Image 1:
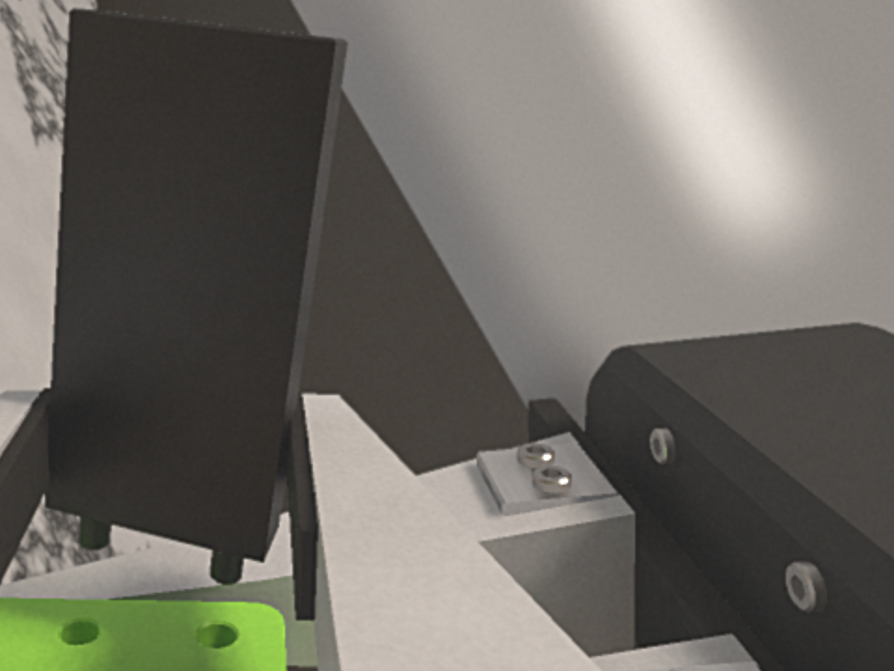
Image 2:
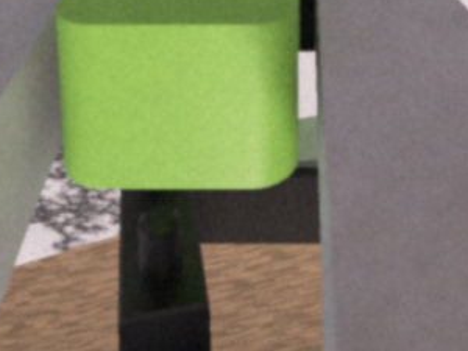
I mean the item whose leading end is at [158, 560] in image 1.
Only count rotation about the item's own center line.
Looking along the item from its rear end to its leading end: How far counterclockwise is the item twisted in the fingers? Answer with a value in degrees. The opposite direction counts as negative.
-13.4
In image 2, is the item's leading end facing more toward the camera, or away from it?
toward
